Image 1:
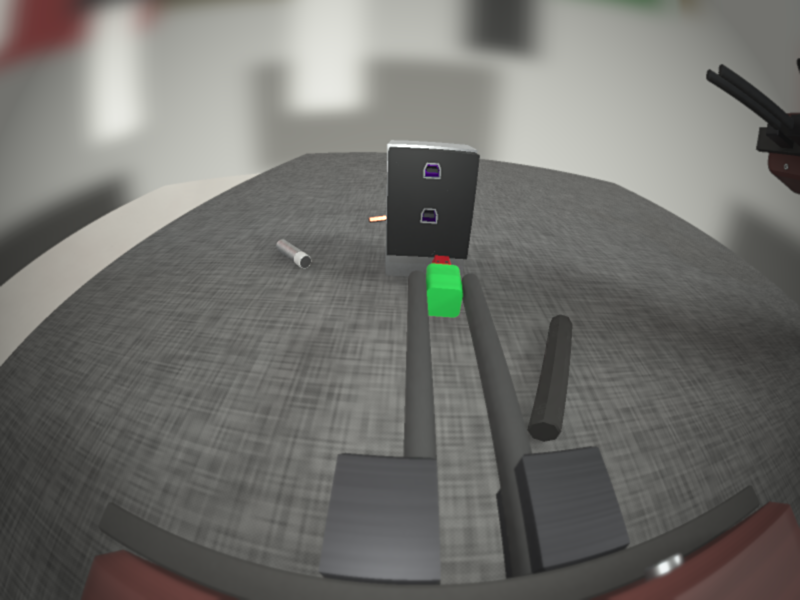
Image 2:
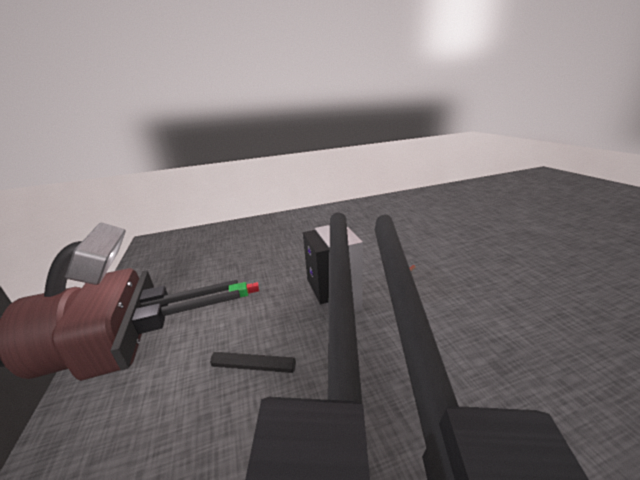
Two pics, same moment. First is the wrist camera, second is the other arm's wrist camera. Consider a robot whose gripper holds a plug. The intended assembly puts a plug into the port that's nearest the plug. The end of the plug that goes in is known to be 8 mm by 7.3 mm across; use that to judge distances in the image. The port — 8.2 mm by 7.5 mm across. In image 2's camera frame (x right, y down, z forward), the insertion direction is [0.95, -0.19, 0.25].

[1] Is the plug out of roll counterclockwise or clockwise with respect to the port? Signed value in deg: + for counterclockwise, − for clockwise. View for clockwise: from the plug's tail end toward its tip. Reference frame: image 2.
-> 0
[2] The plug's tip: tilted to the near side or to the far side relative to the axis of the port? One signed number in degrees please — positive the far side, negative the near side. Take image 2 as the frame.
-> -3
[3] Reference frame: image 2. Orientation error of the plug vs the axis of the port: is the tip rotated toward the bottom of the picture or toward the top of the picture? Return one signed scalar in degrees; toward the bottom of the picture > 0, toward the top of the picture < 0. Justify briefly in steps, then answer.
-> Tip at x=258, y=286
10 mm back along its center line: x=249, y=288
If it were straight, that would be at x=249, y=288
The difference has a component of 0.2 px toward the top of the picture
At about 0.95 px/mm, that's 0.2 / 0.95 = 0.2 mm
Its tail end leans asin(0.2 / 10) = 1° that way, so its tip points toward the bottom of the picture
Final answer: 1
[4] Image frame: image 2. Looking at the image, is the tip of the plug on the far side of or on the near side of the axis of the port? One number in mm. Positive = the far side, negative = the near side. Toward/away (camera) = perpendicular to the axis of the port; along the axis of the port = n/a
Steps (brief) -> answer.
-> Image 2: tip at x=258, y=286, port at x=311, y=271
Image 1: tip at x=441, y=263, port at x=429, y=215
Let g be the gap along the axis, d the offset away from image 2's camera, and s the offset downward in image 2
s ≈ 2.6 mm
In image 2 it looks 58.5 mm out along the axis: 0.98 g + 0.2 d = 58.5
In image 1 it looks 1.7 mm across the axis (right is positive): -0.93 d + 0.36 s = 1.7
Solving: g = 59.9 mm, d = -0.8 mm
Final answer: -0.8
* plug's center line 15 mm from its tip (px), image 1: x=442, y=281
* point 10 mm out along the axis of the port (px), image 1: x=430, y=221
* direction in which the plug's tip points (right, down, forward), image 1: [0.08, -0.55, 0.83]
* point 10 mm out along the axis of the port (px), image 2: x=302, y=273
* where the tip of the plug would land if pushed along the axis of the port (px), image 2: x=312, y=274
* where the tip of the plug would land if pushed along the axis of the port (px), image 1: x=432, y=218
